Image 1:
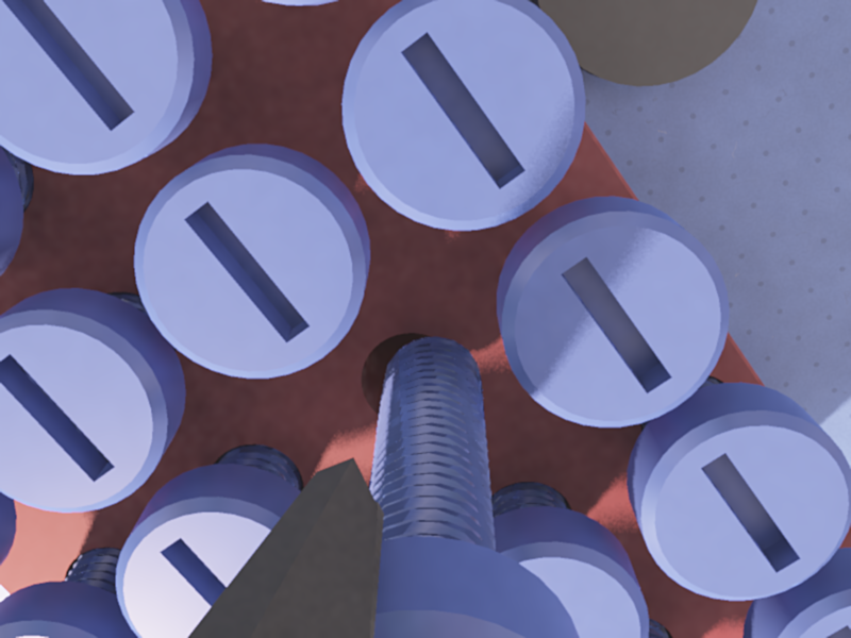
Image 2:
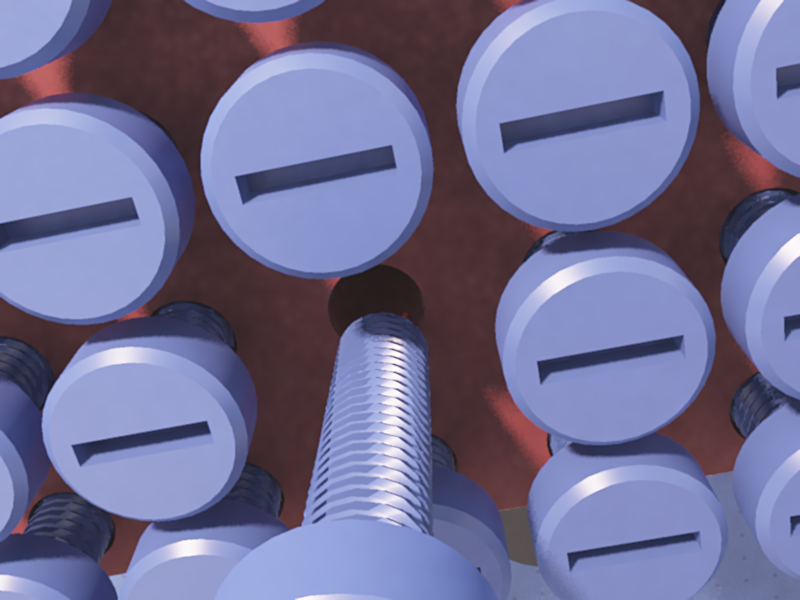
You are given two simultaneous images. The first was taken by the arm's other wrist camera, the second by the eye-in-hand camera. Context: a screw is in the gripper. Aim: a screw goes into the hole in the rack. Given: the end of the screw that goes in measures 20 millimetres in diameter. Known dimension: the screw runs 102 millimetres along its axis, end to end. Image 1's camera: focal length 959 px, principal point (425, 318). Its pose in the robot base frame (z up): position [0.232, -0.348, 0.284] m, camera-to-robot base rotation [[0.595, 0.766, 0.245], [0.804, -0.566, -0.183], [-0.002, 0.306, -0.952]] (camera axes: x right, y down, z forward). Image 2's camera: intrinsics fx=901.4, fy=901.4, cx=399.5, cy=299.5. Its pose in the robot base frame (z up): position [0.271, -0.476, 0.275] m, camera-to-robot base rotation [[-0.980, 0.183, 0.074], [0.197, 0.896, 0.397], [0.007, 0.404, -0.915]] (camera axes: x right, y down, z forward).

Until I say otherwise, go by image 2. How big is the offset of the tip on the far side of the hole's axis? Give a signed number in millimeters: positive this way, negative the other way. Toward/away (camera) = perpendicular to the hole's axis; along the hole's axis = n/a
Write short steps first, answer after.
Image 2: tip at (383, 352), hole at (376, 309)
Image 1: tip at (433, 380), hole at (411, 380)
Let g be the gap along the axis, d the offset away from image 2's camera, and s the offset to the right in image 2
s ≈ 1.8 mm
In image 2 it looks 9.3 mm out along the axis: 0.41 g + 0.91 d - 0.01 s = 9.3
In image 1 it looks -0.3 mm out along the axis: 0.37 g - 0.4 d - 0.84 s = -0.3
Solving: g = 9.6 mm, d = 5.9 mm
Final answer: 5.9

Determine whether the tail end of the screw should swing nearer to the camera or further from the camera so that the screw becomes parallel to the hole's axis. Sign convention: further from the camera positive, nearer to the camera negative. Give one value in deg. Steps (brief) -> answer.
If it were straight, the screw would be seen about 27° from end-on
It's seen about 25° from end-on
Its tail end leans 27 - 25 = 2° nearer to the camera, so its tip points further from the camera
Final answer: 2

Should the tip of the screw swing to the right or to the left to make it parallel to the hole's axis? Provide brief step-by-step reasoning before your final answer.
Tip at (383, 352)
50 mm back along its center line: (372, 482)
If it were straight, that would be at (380, 491)
The difference has a component of 8.6 px to the left
At about 6.1 px/mm, that's 8.6 / 6.1 = 1.4 mm
Its tail end leans asin(1.4 / 50) = 2° that way, so its tip points to the right
Final answer: Left
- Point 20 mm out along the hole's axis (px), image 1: (409, 418)
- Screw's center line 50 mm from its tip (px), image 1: (429, 510)
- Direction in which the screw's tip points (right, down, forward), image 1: [0.02, -0.34, 0.94]
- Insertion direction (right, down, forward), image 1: [0.00, -0.31, 0.95]
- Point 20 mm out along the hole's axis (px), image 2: (374, 350)
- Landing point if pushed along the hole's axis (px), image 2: (383, 332)
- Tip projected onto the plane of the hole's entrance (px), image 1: (433, 363)
